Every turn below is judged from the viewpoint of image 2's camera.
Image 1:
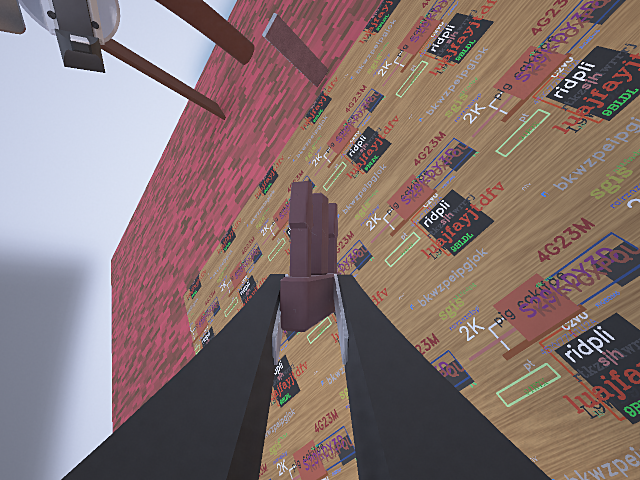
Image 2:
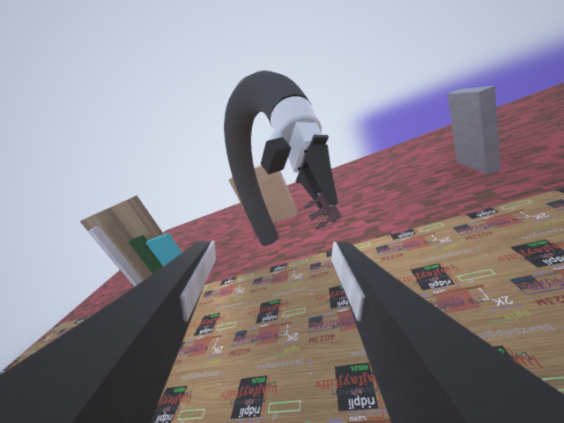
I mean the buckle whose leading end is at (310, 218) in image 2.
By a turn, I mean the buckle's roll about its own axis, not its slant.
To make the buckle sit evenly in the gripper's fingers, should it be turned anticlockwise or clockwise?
anticlockwise
